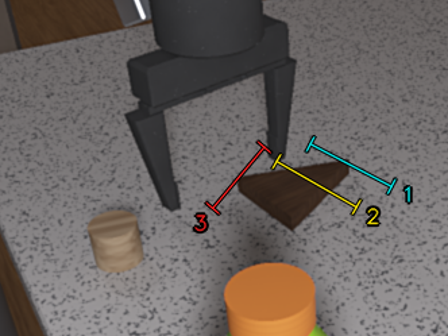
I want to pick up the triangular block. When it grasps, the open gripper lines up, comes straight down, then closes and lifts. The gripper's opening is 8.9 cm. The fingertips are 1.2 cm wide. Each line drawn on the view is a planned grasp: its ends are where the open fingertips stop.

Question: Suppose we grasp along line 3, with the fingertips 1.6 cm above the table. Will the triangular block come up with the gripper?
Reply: No.
